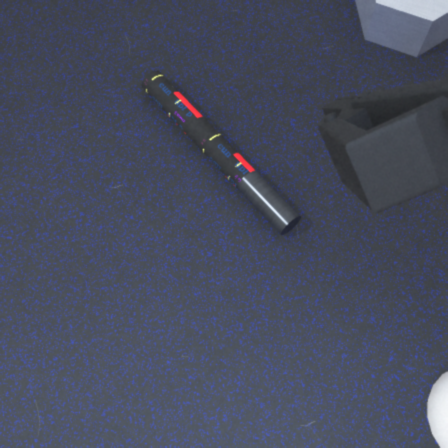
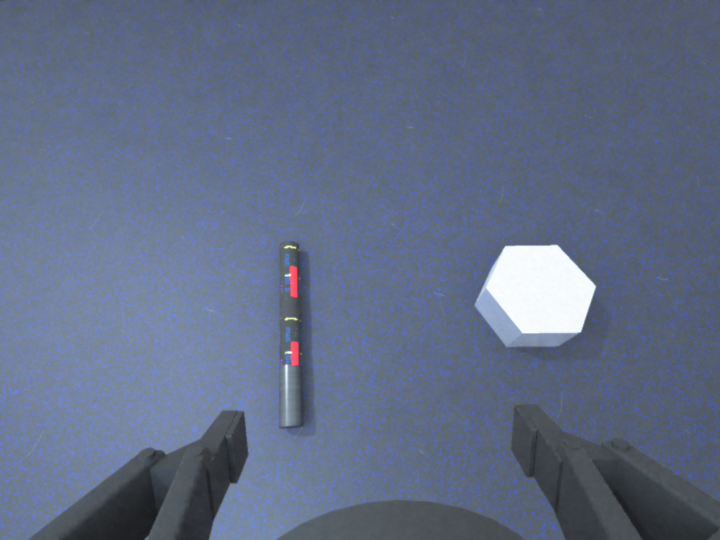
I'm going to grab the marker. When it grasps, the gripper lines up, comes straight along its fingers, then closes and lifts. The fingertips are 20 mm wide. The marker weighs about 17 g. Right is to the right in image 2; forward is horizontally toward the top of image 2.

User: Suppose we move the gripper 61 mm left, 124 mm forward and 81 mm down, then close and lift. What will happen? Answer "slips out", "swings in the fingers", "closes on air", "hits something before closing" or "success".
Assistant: closes on air
